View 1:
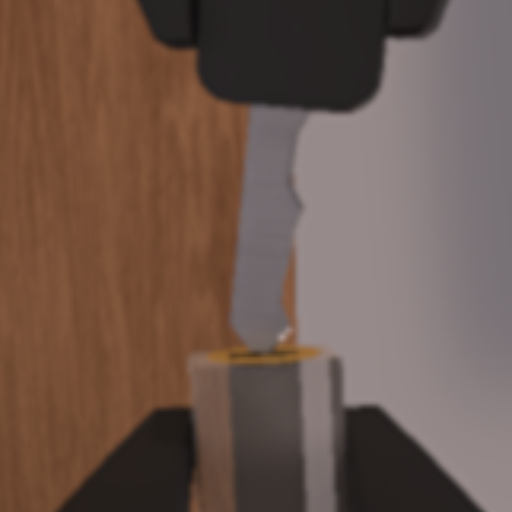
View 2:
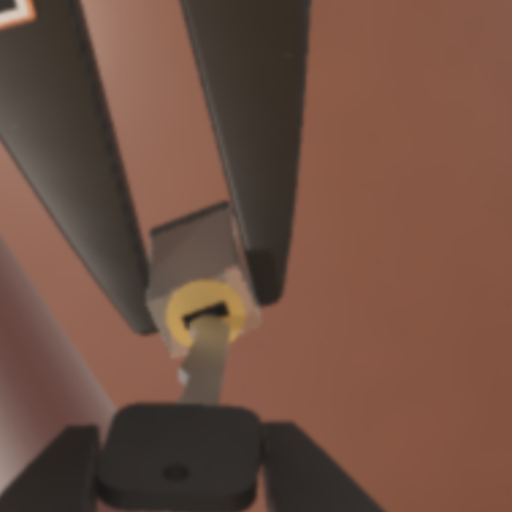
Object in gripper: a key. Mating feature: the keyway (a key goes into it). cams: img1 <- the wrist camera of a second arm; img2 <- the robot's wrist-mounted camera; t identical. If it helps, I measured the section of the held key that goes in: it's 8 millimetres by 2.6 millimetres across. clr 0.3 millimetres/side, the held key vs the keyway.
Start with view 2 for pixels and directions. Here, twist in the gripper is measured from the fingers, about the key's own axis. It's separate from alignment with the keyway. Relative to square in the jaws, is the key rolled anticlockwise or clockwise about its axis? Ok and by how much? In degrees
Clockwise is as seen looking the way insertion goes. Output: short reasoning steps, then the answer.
Across its leading end, its midline runs from (202, 322) to (215, 322)
Square in the fingers, that would run from (202, 322) to (215, 322)
So it's rolled about 0°
So: 0 degrees
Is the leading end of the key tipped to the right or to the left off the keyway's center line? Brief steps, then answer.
Leading end at (208, 322)
50 mm back along its center line: (175, 492)
If it were straight, that would be at (223, 482)
The difference has a component of 49.0 px to the left
At about 7.21 px/mm, that's 49.0 / 7.21 = 6.8 mm
Its rear end leans asin(6.8 / 50) = 8° that way, so its leading end points to the right
So: Right
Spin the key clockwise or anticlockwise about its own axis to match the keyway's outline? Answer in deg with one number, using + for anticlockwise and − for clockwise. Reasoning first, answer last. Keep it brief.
Across its leading end, its midline runs from (202, 322) to (215, 322)
Matched to the keyway, that would run from (202, 324) to (214, 320)
So it's rolled about 22° clockwise
So: 22
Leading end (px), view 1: (262, 350)
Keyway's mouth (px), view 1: (263, 354)
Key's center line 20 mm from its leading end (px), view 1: (277, 189)
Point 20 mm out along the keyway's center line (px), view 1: (256, 191)
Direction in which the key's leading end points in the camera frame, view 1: [-0.10, 0.99, 0.07]
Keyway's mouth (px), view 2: (205, 315)
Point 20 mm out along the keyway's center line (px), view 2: (210, 369)
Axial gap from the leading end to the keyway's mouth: 0.4 mm
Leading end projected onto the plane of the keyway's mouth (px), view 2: (208, 321)
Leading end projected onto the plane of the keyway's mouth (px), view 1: (262, 353)
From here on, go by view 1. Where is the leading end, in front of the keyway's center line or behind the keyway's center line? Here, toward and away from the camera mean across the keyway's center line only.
Behind
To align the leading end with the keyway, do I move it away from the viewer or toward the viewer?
Toward
